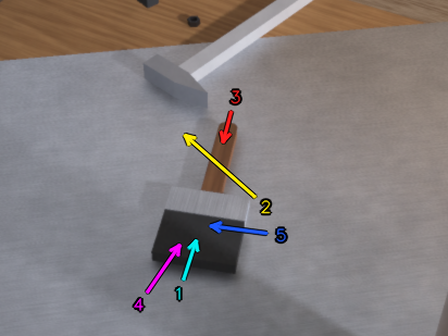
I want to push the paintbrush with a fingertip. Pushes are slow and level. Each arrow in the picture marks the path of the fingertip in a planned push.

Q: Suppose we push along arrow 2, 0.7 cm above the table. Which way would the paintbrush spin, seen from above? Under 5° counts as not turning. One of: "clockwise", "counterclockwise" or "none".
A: counterclockwise
